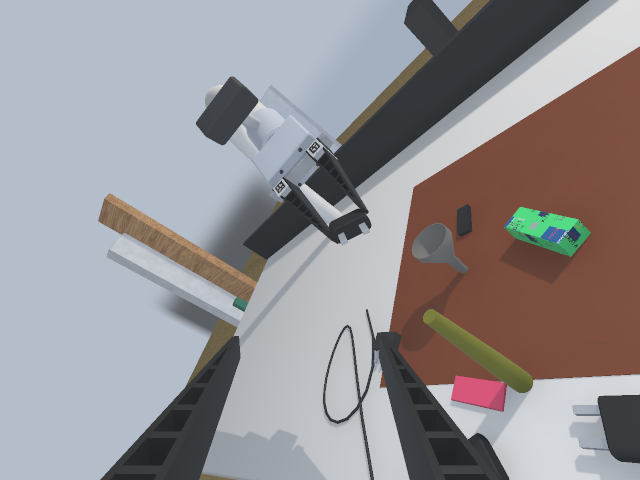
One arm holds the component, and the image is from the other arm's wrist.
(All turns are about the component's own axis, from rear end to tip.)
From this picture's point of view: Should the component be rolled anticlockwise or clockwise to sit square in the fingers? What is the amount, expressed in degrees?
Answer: Anticlockwise, 21.6 deg
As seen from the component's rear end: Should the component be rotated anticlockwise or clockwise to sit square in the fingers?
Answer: Clockwise
